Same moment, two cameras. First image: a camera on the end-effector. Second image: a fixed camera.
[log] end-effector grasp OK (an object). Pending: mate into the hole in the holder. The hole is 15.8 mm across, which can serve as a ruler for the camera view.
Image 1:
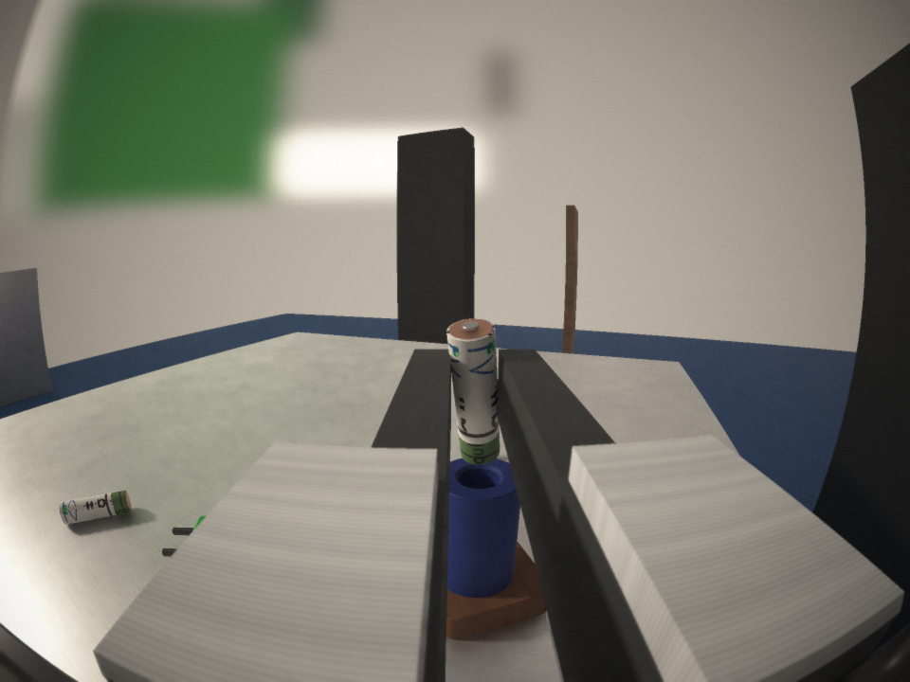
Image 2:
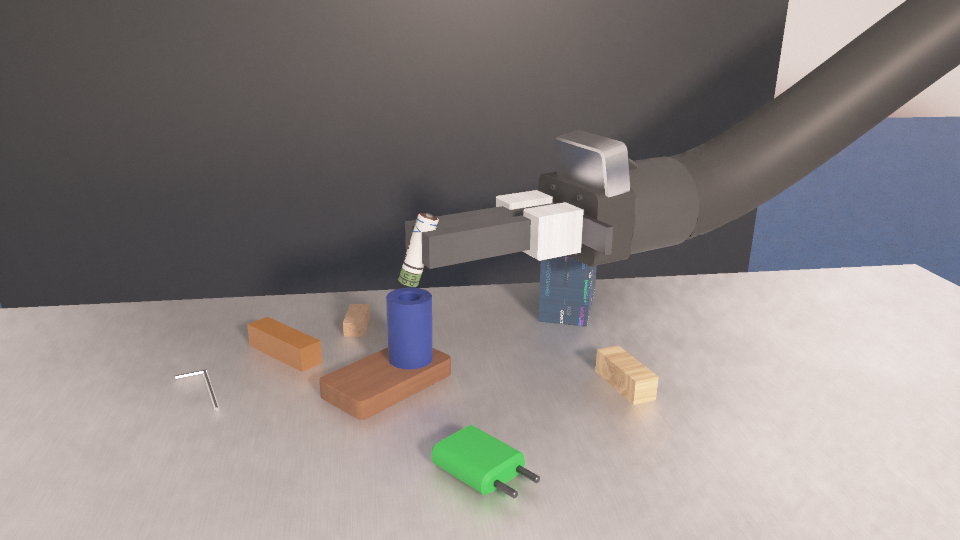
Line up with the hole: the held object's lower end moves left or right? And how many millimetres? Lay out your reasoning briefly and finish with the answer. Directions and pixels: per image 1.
Tip at (480,451), hole at (479,475)
Gap along the axis ≈ 10.0 mm
Pushed straight in, it lands at (479,475)
Its miss has a component of 0.4 px right
Scale that way ≈ 2.7 px/mm
Offset = 0.4 / 2.7 = 0.1 mm
Answer: Left, 0.1 mm
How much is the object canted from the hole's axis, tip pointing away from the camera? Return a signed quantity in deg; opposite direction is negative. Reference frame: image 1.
17
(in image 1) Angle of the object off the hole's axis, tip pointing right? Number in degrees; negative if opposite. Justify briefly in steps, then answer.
Tip at (480,451)
50 mm back along its center line: (470,328)
If it were straight, that would be at (482,313)
The difference has a component of 11.3 px left
At about 3.21 px/mm, that's 11.3 / 3.21 = 3.5 mm
Its top leans asin(3.5 / 50) = 4° that way, so its tip points right
Answer: 4
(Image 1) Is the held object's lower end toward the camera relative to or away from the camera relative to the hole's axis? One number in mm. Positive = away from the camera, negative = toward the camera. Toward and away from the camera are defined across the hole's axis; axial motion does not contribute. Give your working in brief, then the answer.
Image 1: tip at (480,451), hole at (479,475)
Image 2: tip at (407,282), hole at (409,296)
Let g be the gap along the axis, d the offset away from image 1's camera, and s the offset to the right in image 1
s ≈ 0.1 mm
In image 1 it looks 8.9 mm out along the axis: 0.86 g + 0.51 d = 8.9
In image 2 it looks -0.6 mm across the axis (right is positive): -0.94 d - 0.34 s = -0.6
Solving: g = 10.0 mm, d = 0.6 mm
Answer: 0.6
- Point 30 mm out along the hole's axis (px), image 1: (481,400)
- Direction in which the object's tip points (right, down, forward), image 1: [0.09, 0.88, 0.48]
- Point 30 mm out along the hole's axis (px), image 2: (408,255)
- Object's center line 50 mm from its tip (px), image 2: (428,216)
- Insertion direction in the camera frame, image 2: [-0.01, 0.93, 0.36]
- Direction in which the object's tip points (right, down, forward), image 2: [-0.31, 0.91, 0.28]
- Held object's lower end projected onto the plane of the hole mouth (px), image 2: (408,296)
